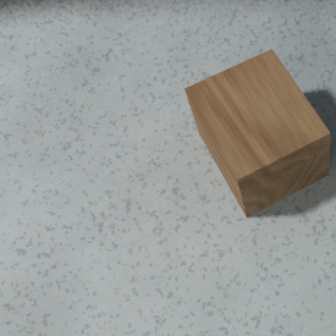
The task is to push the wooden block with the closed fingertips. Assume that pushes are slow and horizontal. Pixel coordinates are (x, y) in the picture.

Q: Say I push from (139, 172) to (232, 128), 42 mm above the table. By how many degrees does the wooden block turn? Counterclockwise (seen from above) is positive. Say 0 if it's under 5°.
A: 0
